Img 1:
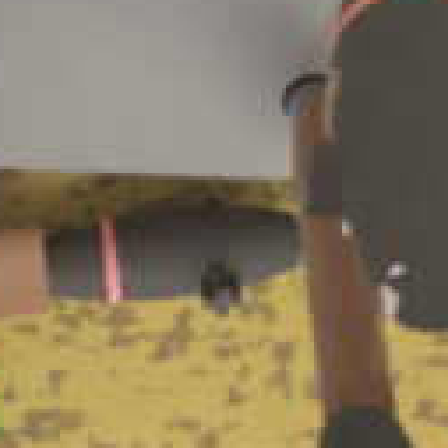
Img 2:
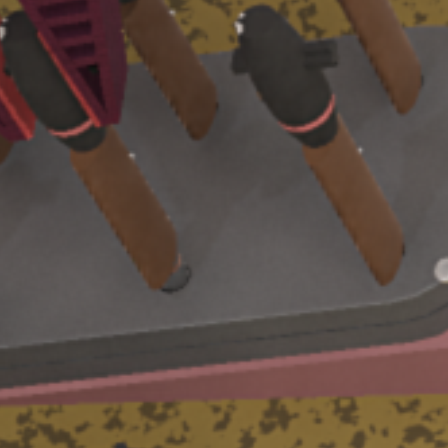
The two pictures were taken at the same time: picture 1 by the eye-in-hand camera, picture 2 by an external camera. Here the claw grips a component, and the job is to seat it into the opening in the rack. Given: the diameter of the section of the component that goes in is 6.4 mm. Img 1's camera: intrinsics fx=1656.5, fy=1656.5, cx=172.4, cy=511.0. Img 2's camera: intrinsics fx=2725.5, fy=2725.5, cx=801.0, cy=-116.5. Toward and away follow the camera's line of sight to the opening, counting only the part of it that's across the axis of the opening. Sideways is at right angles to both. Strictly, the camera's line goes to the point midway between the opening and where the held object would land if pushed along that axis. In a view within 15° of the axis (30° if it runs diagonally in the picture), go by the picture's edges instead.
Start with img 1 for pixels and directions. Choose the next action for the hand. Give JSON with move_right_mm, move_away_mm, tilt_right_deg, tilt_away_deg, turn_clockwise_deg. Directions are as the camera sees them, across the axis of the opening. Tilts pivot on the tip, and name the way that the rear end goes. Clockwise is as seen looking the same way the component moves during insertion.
{"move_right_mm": -0.2, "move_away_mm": -0.3, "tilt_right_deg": -2, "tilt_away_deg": -1, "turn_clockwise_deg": 0}
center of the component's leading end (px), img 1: (315, 103)
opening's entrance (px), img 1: (313, 99)
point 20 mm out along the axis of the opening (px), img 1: (321, 212)
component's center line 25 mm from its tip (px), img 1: (335, 248)
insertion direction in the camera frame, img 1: [0.01, -0.77, 0.64]
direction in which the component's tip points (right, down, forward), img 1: [-0.03, -0.78, 0.63]
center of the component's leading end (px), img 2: (174, 277)
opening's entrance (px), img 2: (173, 277)
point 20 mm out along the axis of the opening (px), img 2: (137, 224)
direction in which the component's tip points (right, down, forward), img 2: [0.16, 0.64, 0.75]
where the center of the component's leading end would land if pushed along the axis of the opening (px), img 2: (174, 278)
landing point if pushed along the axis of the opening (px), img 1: (315, 101)
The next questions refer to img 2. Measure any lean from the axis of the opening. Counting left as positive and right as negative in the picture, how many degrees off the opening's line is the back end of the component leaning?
-2°
